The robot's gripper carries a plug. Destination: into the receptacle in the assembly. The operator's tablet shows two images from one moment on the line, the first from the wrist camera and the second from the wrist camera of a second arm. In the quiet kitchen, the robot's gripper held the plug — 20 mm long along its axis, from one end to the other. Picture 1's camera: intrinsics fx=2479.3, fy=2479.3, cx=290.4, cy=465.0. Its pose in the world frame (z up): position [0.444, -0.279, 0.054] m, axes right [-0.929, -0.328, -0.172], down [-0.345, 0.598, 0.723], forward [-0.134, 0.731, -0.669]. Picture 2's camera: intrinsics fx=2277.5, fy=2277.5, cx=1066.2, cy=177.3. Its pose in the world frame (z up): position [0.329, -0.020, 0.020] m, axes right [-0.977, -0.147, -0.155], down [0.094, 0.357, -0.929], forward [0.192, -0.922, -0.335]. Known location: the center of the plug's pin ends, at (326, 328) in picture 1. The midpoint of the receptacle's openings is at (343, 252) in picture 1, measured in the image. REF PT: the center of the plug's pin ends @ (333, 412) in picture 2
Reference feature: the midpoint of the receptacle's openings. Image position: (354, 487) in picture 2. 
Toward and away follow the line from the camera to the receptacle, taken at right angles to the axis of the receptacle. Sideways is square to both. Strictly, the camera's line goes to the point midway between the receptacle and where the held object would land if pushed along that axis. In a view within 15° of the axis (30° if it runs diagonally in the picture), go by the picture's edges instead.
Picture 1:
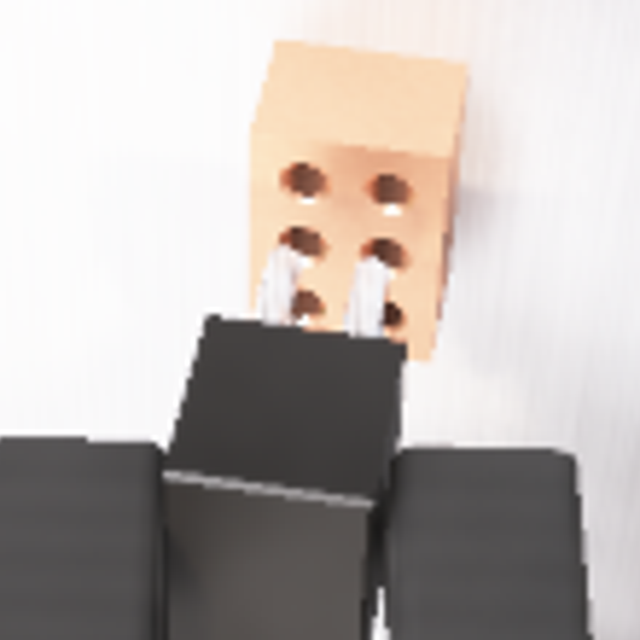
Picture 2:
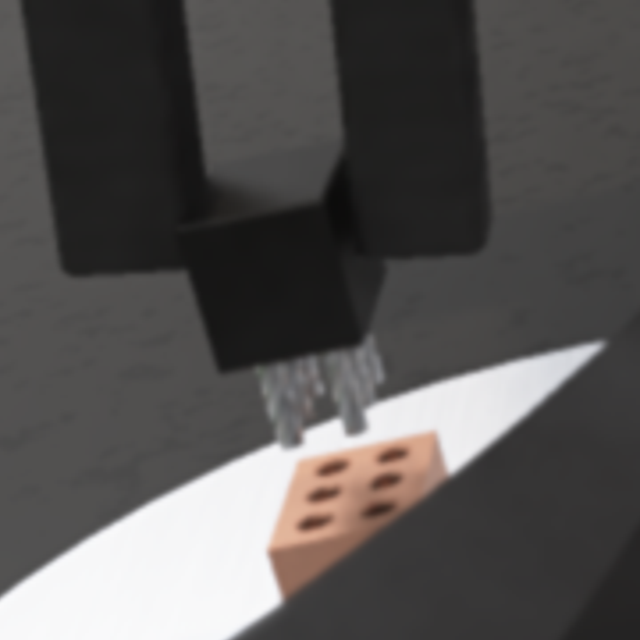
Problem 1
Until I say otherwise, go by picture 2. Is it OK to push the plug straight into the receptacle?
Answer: Yes. It's lined up and straight, so slide it straight in.
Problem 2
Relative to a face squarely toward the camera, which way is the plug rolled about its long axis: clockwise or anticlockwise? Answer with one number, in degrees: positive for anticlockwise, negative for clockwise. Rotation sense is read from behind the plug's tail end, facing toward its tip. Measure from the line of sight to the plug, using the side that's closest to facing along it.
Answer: -13
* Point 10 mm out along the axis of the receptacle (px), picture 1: (316, 366)
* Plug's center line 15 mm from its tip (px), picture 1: (282, 515)
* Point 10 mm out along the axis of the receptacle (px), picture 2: (322, 378)
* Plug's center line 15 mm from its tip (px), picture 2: (284, 244)
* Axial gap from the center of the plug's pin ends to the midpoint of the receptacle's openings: 6.9 mm
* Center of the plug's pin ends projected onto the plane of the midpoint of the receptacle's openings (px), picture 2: (355, 486)
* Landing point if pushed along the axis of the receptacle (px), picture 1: (344, 251)
